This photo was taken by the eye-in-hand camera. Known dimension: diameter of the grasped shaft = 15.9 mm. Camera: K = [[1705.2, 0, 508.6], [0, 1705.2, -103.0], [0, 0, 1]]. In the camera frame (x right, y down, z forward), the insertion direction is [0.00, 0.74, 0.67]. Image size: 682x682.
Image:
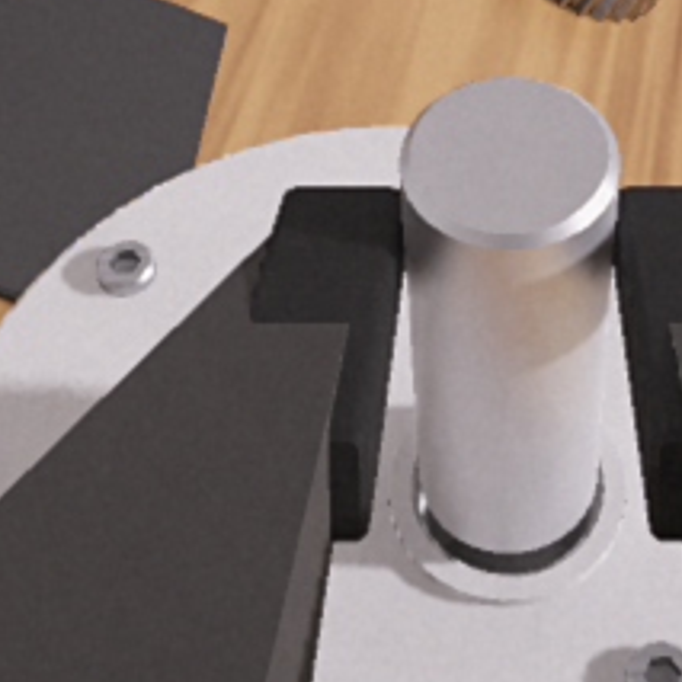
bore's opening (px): [507, 484]
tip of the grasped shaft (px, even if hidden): [508, 471]
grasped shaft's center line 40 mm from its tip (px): [509, 193]
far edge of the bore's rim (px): [507, 404]
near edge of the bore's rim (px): [507, 571]
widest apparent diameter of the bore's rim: 180 px
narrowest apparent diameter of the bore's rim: 166 px
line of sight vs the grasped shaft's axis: 29°
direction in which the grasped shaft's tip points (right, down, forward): [0.00, 0.74, 0.67]
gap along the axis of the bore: 2 mm

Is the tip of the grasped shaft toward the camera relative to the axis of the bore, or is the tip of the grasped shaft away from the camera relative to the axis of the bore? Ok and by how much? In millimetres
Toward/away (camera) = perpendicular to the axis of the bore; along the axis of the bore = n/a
0 mm

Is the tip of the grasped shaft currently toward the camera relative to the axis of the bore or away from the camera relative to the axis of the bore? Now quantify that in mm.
0 mm
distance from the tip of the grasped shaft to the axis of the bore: 0 mm
